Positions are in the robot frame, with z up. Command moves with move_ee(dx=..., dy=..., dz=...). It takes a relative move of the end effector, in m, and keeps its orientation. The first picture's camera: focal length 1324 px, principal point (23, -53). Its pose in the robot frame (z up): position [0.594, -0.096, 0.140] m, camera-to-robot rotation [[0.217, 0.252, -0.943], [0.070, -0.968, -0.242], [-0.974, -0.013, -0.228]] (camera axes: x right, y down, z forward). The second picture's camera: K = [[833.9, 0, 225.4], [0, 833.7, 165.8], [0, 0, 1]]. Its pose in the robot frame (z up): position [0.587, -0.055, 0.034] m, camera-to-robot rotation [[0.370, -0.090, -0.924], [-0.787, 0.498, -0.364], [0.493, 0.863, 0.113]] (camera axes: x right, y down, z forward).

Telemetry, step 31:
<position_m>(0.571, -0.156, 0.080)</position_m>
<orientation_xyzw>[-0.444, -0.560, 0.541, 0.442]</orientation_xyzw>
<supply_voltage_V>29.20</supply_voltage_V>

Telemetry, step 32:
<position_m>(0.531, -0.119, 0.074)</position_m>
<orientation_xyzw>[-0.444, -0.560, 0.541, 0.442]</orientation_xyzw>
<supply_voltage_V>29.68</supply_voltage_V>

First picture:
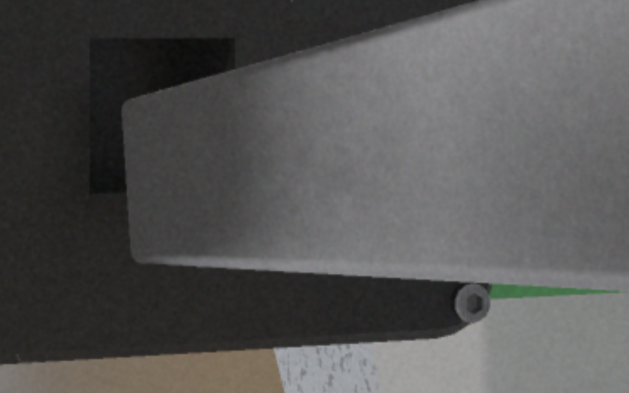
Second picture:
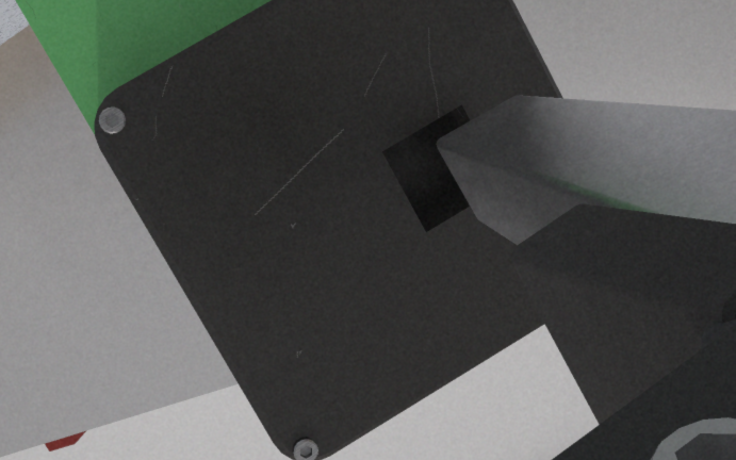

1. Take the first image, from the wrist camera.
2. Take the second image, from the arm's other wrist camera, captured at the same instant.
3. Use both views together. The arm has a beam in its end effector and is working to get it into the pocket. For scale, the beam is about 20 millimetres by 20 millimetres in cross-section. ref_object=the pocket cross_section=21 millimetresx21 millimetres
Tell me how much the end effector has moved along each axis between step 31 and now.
(-0.040, 0.037, -0.006)
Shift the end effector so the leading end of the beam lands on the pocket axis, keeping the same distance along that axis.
move_ee(dx=-0.002, dy=0.006, dz=0.000)
